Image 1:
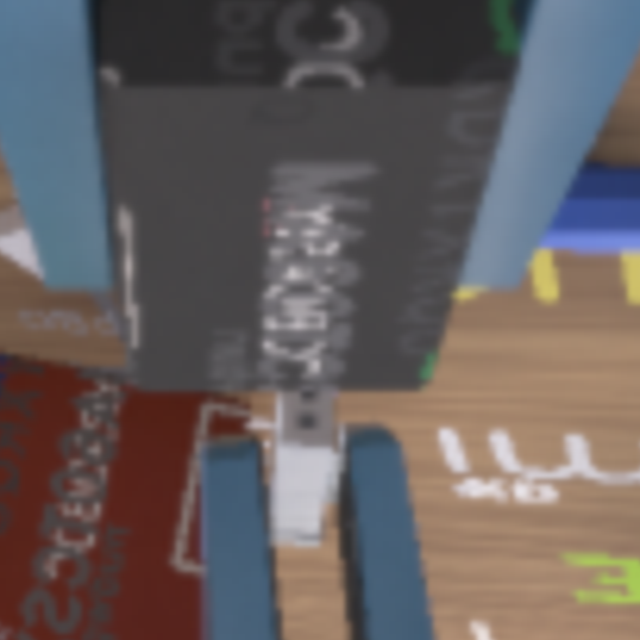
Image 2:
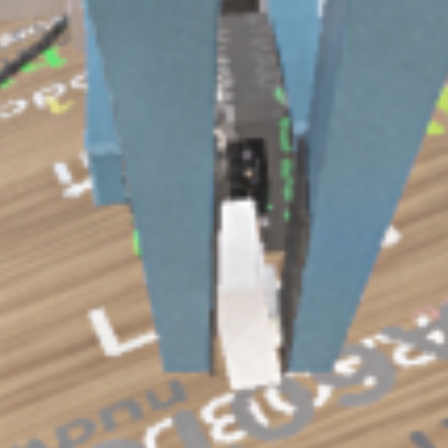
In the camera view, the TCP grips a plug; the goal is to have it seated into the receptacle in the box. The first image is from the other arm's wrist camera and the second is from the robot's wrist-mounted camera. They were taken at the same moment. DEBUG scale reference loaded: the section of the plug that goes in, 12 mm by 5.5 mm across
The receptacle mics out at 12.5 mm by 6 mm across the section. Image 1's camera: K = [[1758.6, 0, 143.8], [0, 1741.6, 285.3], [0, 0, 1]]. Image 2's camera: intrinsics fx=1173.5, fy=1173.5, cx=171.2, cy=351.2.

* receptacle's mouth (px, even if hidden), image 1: (346, 286)
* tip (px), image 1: (308, 392)
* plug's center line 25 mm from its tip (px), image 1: (295, 486)
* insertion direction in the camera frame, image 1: [-0.03, -0.47, -0.88]
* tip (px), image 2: (239, 241)
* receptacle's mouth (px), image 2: (248, 177)
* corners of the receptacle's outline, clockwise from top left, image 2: (224, 141), (265, 137), (271, 213), (232, 217)
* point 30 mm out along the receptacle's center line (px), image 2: (258, 274)
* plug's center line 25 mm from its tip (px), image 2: (247, 339)
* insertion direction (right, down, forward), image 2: [0.01, -0.54, 0.84]
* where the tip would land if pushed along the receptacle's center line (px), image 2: (234, 176)
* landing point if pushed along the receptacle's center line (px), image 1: (322, 291)

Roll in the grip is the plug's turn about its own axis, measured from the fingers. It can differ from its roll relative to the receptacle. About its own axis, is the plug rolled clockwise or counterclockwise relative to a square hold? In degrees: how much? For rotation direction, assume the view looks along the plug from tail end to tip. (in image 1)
counterclockwise, 11 deg

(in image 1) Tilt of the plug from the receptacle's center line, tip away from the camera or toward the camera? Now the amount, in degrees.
0 deg

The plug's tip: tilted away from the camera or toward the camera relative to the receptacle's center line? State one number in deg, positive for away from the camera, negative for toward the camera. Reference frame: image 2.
0

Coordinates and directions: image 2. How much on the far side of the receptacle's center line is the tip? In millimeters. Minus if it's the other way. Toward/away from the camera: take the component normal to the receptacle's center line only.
0

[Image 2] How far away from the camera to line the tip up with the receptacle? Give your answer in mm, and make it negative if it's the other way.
0

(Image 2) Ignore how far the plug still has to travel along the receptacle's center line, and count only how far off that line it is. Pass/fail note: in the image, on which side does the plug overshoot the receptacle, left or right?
Left
